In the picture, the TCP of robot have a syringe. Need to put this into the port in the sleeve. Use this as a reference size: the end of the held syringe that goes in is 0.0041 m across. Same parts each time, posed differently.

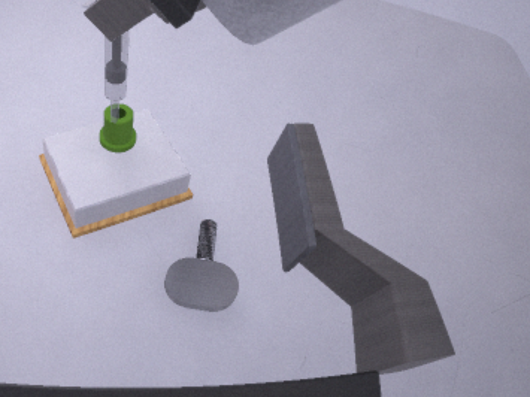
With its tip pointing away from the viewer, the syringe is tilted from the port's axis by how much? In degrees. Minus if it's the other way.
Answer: 0
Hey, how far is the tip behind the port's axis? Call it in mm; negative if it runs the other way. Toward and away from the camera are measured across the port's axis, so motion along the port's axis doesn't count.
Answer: -5.1
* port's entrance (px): x=118, y=113
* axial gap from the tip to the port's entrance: 0.1 mm

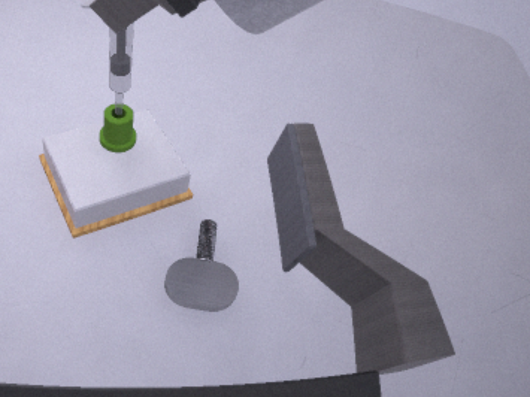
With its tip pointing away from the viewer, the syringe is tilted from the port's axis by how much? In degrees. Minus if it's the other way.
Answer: 0
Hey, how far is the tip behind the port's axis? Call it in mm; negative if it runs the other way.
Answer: 0.0
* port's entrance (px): x=118, y=113
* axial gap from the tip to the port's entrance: 0.2 mm
